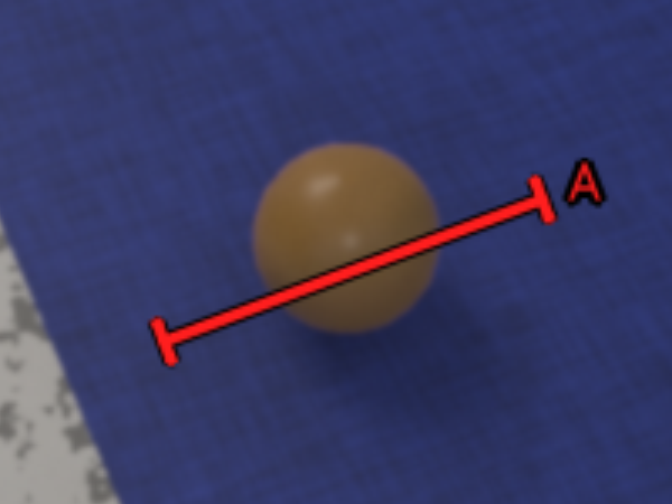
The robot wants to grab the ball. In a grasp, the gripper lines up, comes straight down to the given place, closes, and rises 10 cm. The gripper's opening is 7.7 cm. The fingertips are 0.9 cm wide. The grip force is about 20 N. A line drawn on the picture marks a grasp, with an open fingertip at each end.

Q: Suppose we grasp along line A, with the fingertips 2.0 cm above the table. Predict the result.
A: It's held firmly, and lifts cleanly.
